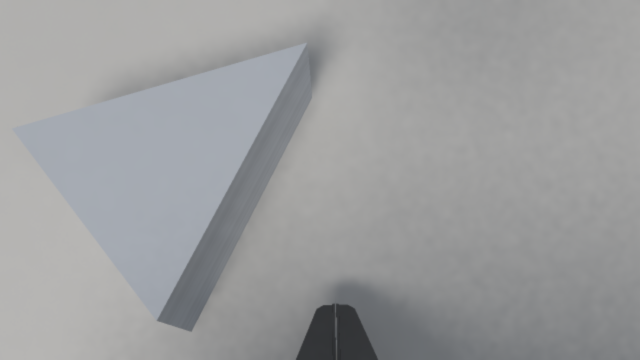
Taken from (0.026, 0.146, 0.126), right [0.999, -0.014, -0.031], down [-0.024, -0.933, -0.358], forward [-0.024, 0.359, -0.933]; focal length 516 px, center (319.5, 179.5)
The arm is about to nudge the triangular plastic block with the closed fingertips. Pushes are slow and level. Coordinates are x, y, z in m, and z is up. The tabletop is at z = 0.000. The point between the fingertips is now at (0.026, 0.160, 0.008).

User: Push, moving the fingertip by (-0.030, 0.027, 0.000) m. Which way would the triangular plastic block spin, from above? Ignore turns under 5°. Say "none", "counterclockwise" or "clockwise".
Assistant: none

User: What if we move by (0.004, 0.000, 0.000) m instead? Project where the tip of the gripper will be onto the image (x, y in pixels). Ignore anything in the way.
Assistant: (354, 310)
